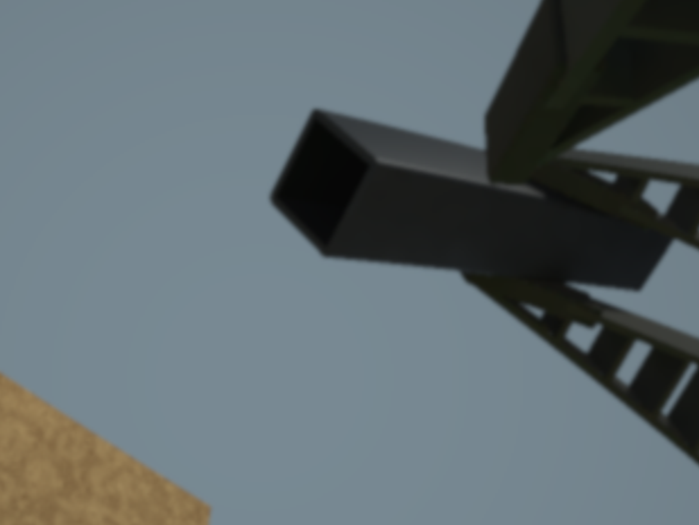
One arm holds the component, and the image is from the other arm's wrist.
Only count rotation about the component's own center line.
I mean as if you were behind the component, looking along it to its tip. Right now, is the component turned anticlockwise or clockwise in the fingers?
anticlockwise

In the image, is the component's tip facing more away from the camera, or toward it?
toward

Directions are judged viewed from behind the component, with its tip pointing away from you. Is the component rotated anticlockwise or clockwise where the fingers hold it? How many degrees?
anticlockwise, 5 deg

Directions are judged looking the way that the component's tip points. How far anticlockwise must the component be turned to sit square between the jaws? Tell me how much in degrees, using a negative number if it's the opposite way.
-5
